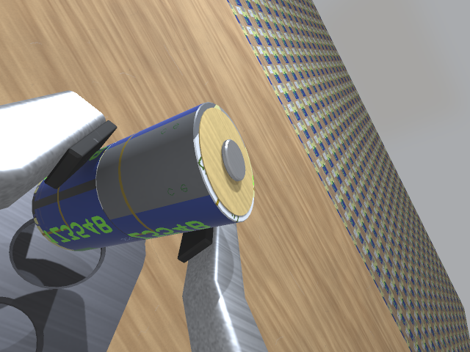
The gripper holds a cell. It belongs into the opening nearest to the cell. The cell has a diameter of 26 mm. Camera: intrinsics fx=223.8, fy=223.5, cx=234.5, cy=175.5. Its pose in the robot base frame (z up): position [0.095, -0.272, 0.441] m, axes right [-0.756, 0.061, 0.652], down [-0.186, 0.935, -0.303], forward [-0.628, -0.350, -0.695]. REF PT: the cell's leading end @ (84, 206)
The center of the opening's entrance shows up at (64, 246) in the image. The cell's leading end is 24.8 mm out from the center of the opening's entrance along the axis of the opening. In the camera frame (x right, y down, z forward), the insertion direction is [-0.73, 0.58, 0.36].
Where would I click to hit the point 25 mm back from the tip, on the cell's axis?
(145, 187)

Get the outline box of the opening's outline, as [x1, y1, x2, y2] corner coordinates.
[13, 214, 102, 285]

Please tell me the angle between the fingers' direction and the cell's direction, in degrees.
77

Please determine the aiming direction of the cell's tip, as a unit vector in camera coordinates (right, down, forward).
[-0.89, 0.24, 0.39]

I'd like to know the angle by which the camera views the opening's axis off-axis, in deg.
32

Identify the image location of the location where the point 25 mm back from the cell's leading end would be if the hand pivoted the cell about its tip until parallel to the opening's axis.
(131, 155)

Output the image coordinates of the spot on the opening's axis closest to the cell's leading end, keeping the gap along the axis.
(100, 210)

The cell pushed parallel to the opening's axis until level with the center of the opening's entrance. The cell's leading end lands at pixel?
(49, 244)

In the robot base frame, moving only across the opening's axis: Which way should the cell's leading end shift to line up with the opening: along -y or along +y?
+y

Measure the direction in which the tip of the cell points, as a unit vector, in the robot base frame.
[0.38, 0.04, -0.92]

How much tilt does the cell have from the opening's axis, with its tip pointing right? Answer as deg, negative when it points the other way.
-18

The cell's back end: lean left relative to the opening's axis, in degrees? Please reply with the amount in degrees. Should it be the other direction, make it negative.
-18

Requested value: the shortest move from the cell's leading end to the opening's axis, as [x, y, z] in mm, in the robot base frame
[-4.4, 0.7, -0.8]

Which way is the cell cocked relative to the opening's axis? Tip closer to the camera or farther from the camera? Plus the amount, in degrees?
11° farther

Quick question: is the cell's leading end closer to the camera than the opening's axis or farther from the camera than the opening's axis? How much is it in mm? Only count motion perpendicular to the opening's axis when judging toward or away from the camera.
1.9 mm closer

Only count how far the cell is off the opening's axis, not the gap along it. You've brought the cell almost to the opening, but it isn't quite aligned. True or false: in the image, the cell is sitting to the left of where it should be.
True

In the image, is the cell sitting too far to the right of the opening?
No

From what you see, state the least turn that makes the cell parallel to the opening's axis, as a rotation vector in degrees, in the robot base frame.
[18, 9, 8]

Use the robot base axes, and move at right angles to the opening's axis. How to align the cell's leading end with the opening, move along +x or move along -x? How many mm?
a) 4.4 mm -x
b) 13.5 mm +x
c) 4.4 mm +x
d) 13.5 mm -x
a
